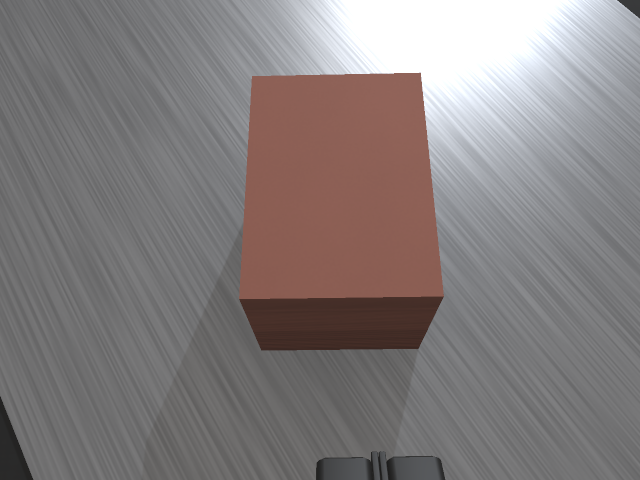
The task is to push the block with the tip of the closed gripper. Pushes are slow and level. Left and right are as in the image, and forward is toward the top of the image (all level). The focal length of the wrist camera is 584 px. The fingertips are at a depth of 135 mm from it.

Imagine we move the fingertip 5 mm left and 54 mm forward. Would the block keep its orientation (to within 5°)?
Yes.

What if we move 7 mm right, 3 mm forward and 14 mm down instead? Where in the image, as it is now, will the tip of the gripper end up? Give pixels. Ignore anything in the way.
[399, 468]

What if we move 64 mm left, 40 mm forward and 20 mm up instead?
[101, 285]

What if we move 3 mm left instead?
[362, 477]
